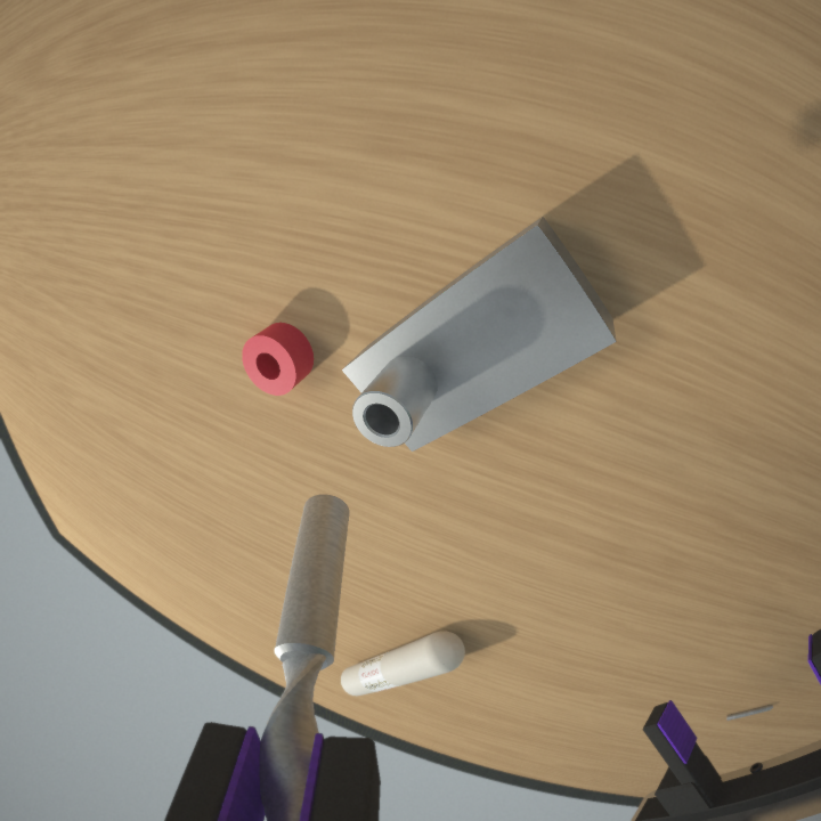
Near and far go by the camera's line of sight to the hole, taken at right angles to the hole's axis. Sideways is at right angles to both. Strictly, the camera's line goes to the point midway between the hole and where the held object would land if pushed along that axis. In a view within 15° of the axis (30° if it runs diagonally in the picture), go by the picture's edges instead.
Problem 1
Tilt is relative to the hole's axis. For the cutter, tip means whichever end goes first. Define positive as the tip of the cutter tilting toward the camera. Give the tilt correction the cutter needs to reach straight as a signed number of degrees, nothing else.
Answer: 11
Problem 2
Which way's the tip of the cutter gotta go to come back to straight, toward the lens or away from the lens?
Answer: Toward
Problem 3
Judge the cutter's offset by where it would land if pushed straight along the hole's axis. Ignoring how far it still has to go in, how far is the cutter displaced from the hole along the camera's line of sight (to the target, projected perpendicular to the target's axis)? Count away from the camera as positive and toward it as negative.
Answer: -2 mm
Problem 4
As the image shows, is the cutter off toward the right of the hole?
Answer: Yes
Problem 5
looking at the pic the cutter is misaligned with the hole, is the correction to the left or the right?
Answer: to the left
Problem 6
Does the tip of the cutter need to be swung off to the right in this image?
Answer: Yes.
